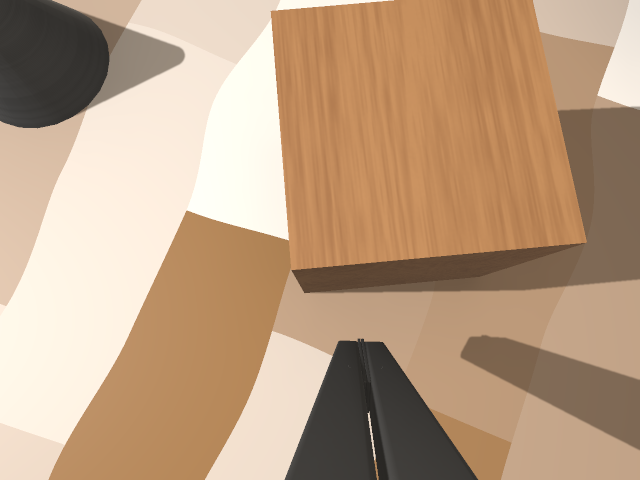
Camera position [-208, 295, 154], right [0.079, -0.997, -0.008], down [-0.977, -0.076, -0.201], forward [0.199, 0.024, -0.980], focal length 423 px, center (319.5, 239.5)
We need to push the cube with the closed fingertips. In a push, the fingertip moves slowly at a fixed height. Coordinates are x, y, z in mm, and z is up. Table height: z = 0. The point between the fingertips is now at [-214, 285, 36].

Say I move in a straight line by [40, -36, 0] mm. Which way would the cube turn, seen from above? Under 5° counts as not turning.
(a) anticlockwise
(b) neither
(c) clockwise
a

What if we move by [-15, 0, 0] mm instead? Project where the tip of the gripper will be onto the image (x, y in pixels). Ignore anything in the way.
[356, 409]

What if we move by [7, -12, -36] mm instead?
[387, 327]

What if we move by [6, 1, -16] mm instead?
[352, 327]

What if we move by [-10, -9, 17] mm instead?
[402, 403]
